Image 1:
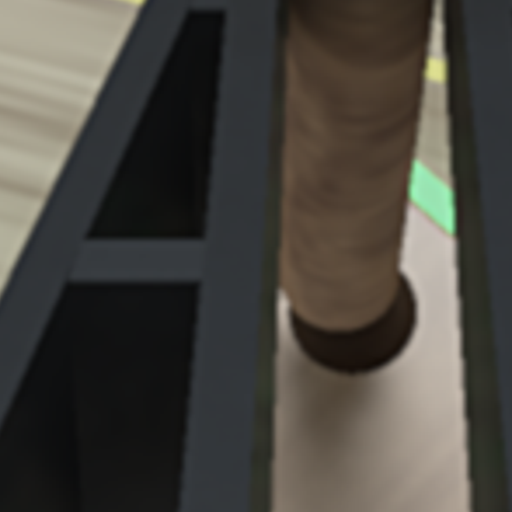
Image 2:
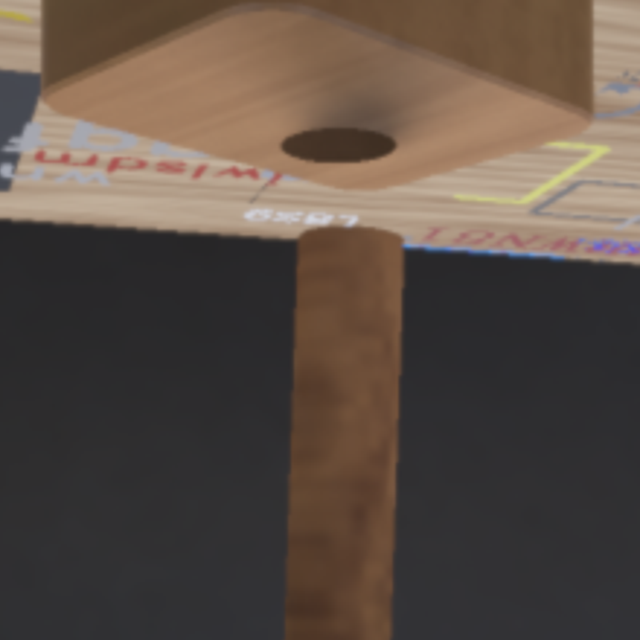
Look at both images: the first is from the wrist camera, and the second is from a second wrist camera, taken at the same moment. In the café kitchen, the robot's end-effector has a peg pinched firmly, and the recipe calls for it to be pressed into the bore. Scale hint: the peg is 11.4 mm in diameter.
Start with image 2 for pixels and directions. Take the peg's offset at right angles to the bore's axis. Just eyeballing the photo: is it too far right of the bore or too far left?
It's too far right.
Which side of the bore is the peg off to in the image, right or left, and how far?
Right, 1 mm
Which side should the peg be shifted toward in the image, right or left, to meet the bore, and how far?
Left, 1 mm
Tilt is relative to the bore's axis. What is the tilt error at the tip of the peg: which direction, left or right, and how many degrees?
Right, 2°
